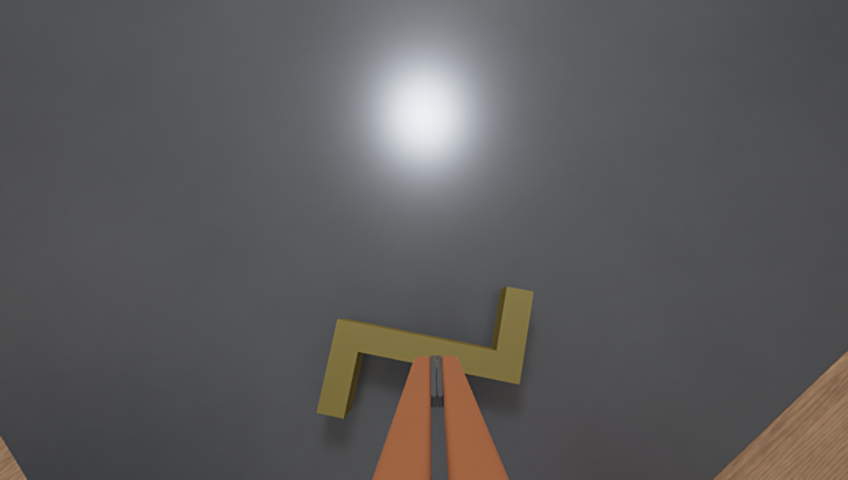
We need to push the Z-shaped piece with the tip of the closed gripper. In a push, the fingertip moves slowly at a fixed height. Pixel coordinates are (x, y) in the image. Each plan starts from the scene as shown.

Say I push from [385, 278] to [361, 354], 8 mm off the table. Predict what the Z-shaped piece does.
It slides, and turns counterclockwise by about 25° (seen from above).

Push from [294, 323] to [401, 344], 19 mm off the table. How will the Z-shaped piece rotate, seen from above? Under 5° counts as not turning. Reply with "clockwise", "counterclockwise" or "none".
none

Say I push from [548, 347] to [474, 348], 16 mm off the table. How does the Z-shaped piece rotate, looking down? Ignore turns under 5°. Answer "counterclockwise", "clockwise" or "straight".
straight

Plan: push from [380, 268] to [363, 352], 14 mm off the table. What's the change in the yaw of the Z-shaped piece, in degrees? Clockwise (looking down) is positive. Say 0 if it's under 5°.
-19

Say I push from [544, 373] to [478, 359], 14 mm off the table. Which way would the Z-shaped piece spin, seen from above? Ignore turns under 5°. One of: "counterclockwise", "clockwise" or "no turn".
no turn

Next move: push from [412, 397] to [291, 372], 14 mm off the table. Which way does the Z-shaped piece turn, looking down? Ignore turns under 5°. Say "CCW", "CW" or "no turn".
CW

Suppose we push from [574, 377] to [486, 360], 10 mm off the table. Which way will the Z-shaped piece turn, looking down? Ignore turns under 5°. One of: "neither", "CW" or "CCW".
neither

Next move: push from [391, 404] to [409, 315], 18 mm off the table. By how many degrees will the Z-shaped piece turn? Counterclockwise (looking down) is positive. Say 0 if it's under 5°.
-22

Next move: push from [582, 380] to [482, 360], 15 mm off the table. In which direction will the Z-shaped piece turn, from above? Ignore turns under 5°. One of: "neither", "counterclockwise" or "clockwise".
neither
